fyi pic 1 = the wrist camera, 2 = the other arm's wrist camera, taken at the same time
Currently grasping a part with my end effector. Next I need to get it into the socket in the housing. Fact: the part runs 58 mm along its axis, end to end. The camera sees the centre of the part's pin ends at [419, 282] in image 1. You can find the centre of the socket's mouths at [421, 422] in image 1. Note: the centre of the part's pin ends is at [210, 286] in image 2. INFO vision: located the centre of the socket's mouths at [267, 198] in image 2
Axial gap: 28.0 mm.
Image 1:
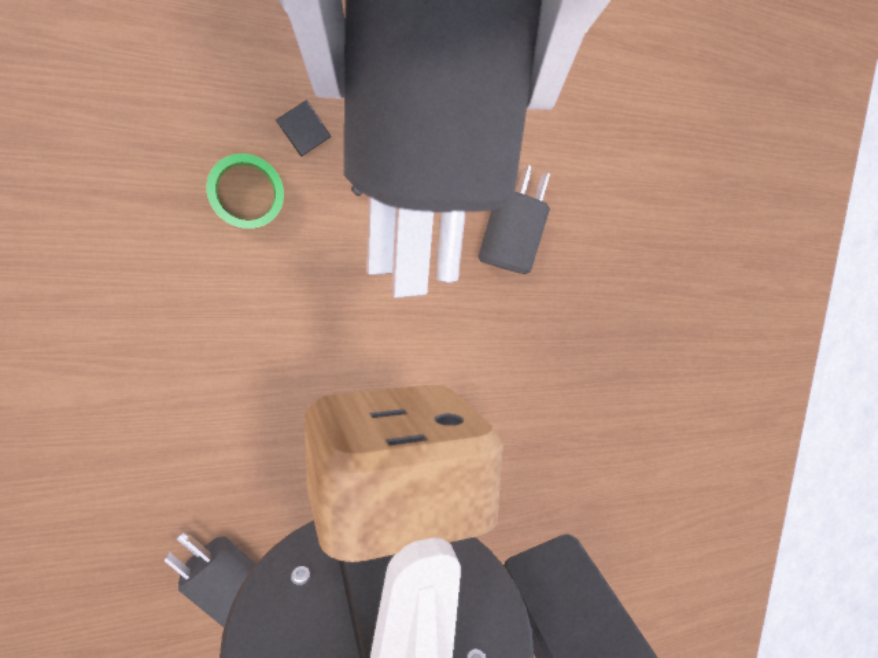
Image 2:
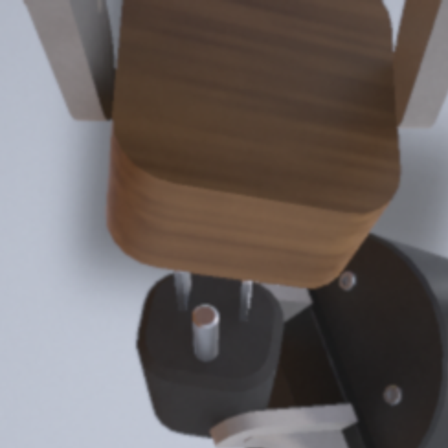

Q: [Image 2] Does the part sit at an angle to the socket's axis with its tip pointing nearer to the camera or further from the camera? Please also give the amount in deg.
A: 4.1 deg nearer

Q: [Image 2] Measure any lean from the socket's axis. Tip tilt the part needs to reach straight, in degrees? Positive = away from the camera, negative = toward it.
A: +4.1°

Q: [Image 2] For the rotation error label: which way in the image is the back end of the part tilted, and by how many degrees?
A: Right, 9.9°

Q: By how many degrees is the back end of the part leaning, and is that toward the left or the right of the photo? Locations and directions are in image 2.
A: 9.9°, toward the right.

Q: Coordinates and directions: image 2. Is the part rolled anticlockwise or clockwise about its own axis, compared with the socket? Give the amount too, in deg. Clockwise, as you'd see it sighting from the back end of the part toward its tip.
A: 7.5 deg anticlockwise

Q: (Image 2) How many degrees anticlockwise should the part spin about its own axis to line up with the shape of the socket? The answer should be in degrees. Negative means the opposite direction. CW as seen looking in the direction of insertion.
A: -7.5
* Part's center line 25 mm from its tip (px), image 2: [210, 342]
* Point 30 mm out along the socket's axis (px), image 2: [225, 295]
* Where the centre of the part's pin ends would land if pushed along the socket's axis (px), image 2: [245, 193]
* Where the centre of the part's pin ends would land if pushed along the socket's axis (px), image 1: [416, 416]
